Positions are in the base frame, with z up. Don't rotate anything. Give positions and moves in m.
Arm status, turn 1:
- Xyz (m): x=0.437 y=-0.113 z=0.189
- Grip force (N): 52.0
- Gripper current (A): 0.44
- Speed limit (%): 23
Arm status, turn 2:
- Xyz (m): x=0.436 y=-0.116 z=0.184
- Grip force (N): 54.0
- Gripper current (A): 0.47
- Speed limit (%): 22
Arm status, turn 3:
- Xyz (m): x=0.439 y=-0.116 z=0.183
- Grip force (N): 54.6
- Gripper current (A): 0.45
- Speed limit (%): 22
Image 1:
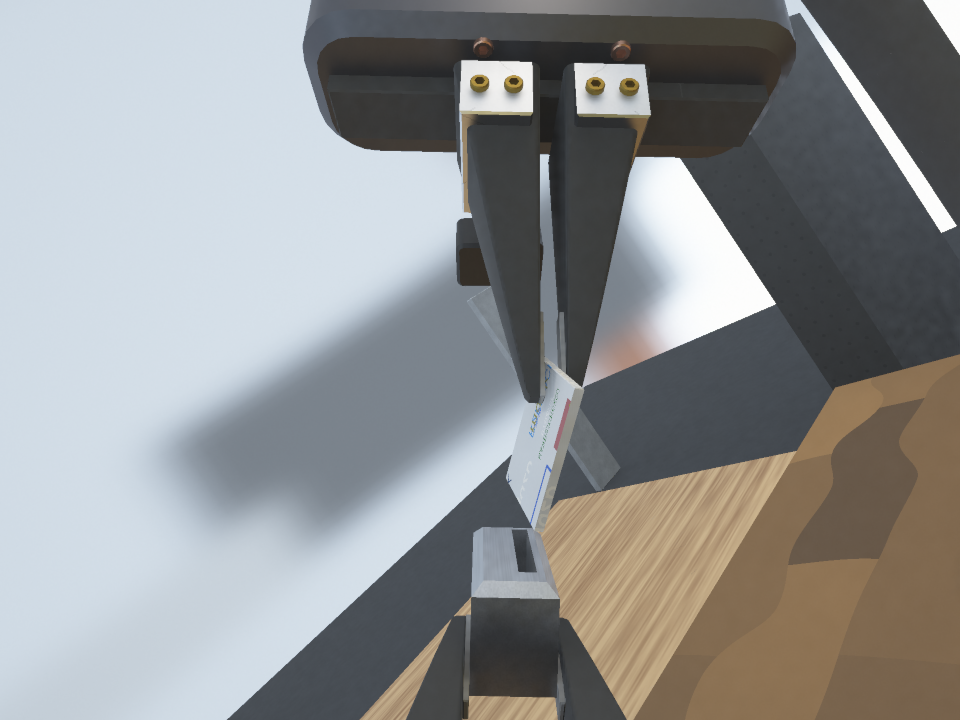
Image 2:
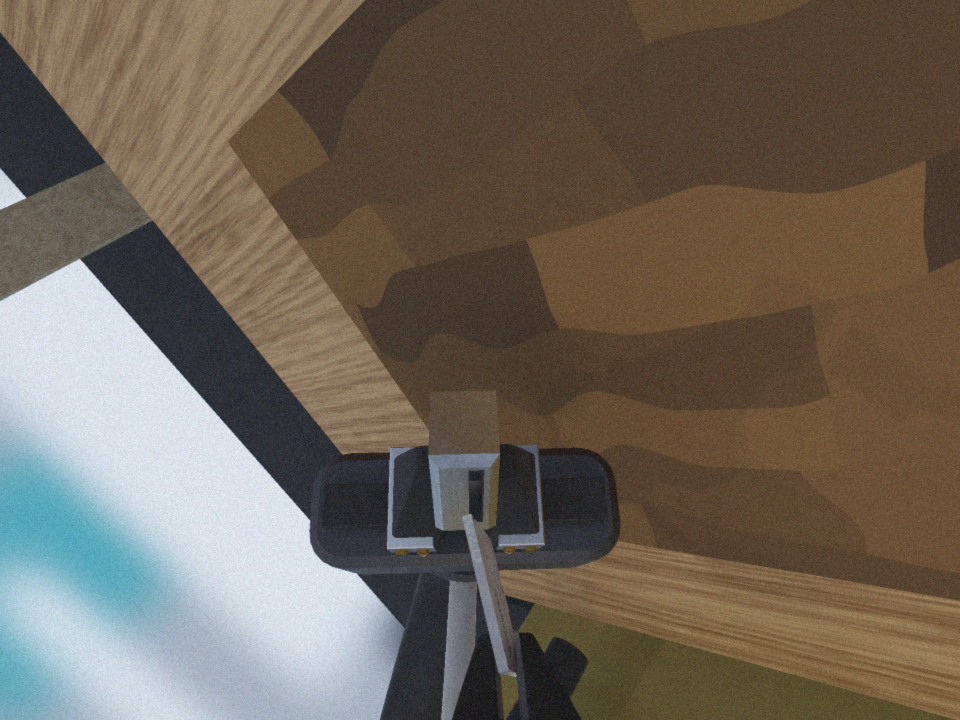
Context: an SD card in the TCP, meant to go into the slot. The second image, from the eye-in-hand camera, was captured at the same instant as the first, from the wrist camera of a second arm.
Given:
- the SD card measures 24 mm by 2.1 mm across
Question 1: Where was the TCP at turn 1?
x=0.437 y=-0.113 z=0.189
